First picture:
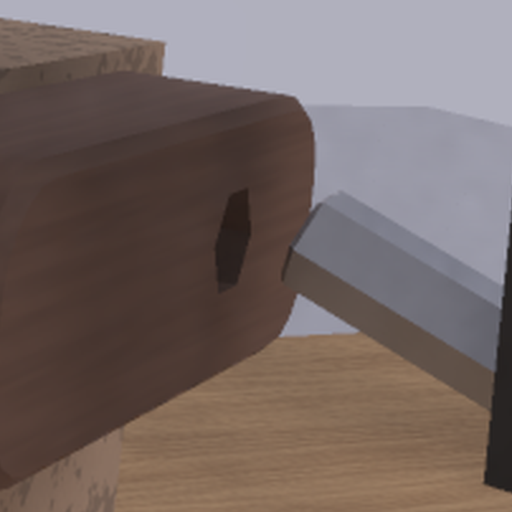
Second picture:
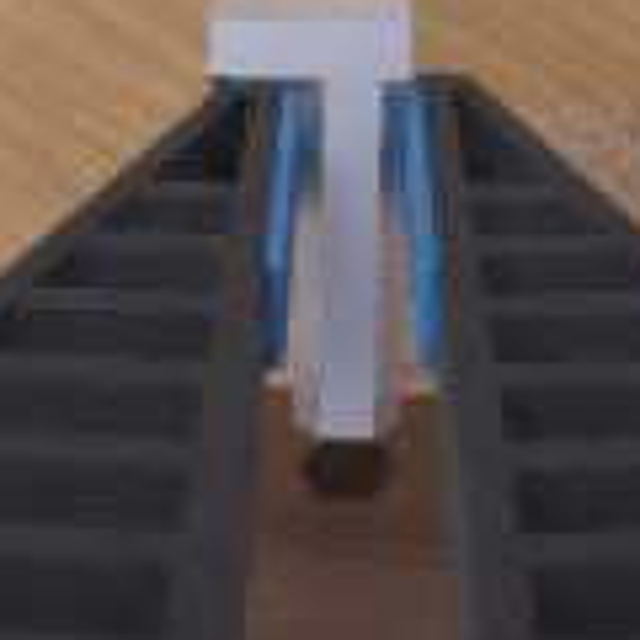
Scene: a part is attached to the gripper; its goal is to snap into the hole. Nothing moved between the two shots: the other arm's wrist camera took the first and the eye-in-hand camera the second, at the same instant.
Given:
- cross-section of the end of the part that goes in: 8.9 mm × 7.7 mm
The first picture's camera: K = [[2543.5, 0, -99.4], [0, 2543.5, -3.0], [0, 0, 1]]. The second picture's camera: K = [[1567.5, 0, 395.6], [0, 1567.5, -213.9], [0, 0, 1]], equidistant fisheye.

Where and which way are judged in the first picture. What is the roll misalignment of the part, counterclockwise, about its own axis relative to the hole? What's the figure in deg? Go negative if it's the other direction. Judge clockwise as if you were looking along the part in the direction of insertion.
+6
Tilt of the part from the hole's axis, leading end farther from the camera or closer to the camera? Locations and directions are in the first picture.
Closer
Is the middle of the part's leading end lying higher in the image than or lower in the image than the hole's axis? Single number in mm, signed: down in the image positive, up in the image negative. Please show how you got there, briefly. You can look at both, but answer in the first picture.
Leading end at (306, 233), hole at (233, 240)
Gap along the axis ≈ 6.0 mm
Pushed straight in, it lands at (234, 221)
Its miss has a component of 19.4 px up in the image
Scale that way ≈ 12.45 px/mm
Offset = 19.4 / 12.45 = 1.6 mm
So: -1.6
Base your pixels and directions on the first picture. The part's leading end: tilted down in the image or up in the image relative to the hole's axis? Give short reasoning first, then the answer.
Leading end at (306, 233)
10 mm back along its center line: (416, 300)
If it were straight, that would be at (430, 255)
The difference has a component of 46.6 px down in the image
At about 12.87 px/mm, that's 46.6 / 12.87 = 3.6 mm
Its back end leans asin(3.6 / 10) = 21° that way, so its leading end points up in the image
So: Up
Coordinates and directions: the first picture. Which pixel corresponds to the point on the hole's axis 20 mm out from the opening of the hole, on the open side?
(479, 284)
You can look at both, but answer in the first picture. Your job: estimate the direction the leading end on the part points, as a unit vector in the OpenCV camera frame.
[-0.80, -0.48, 0.36]
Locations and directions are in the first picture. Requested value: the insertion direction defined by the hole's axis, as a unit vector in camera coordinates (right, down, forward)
[-0.90, -0.13, 0.43]
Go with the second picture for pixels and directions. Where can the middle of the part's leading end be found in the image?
(346, 428)
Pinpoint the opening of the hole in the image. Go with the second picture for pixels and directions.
(348, 468)
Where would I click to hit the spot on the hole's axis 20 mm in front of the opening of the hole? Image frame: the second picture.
(341, 284)
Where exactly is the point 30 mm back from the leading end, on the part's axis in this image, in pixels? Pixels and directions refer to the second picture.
(353, 78)
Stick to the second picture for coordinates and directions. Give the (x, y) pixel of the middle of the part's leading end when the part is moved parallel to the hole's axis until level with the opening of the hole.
(348, 480)
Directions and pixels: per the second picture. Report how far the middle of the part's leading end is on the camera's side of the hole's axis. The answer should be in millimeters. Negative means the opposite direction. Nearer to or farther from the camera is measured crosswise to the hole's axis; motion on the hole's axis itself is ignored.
+1.6
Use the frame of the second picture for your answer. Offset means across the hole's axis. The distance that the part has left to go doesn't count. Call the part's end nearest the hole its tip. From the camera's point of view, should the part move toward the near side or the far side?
Toward the far side.
